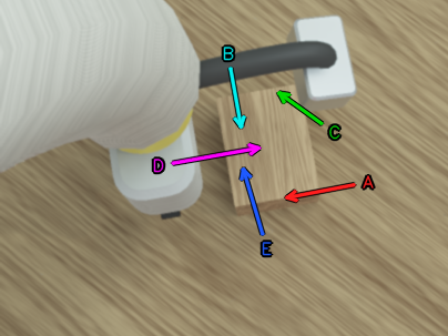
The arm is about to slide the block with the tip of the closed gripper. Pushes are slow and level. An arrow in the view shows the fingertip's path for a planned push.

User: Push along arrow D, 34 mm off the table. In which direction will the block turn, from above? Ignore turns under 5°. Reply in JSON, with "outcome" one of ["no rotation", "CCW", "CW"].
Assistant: {"outcome": "no rotation"}
